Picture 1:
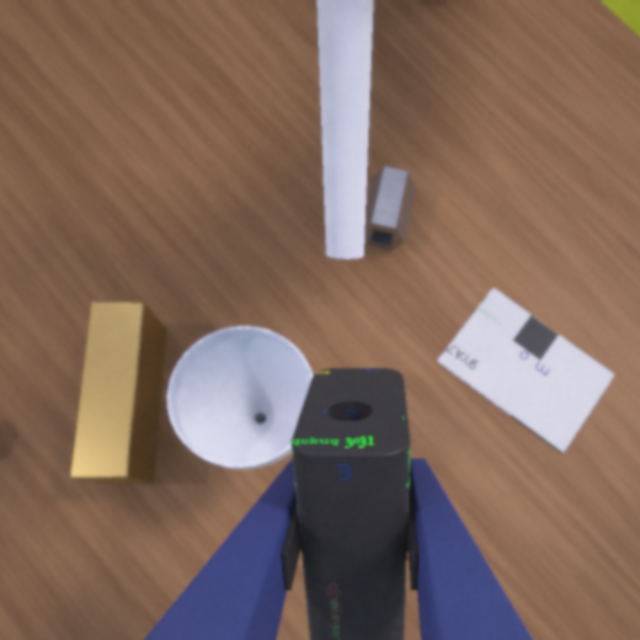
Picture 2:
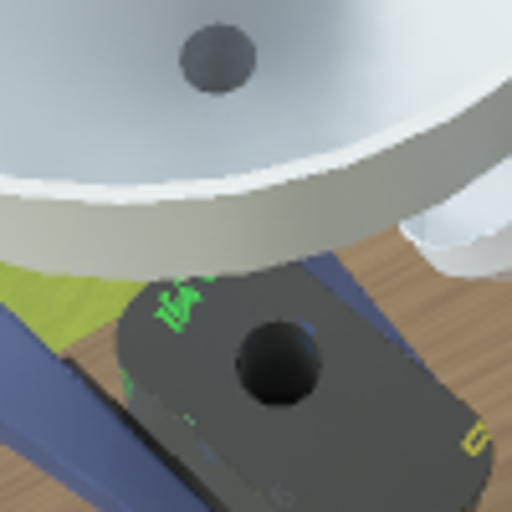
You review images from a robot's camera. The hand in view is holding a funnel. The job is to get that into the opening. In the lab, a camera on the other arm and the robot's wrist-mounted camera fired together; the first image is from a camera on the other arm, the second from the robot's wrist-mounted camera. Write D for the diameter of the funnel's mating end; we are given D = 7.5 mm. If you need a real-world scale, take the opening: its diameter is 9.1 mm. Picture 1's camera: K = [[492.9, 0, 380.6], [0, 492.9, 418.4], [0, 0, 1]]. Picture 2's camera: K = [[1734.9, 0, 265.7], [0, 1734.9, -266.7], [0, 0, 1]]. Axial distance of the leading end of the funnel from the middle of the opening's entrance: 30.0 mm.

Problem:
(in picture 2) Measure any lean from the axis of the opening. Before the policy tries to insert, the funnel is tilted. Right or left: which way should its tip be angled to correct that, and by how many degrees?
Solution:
Left, 3 degrees

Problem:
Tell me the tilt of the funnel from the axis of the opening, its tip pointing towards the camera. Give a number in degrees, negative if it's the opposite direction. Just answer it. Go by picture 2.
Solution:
0

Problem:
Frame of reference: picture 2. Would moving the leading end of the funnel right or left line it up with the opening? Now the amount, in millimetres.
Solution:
right, 3.1 mm

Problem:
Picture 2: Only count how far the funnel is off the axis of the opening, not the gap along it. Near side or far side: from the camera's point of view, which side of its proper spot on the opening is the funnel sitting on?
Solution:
Far side

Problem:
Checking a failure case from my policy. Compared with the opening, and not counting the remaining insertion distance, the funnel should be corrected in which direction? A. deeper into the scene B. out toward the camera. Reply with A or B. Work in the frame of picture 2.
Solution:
B
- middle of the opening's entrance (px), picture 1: (350, 410)
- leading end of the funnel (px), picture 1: (345, 254)
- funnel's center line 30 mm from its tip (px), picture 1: (345, 20)
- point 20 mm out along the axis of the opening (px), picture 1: (346, 310)
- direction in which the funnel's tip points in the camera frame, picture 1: [-0.04, 0.87, 0.48]
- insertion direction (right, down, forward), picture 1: [0.00, 0.89, 0.45]
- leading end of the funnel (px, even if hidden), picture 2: (247, 236)
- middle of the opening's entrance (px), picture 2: (278, 363)
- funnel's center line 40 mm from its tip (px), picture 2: (214, 38)
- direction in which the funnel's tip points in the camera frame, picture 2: [0.05, 0.60, 0.80]
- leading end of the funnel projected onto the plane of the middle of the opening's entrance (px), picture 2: (249, 341)
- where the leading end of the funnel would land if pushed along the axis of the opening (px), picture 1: (350, 419)
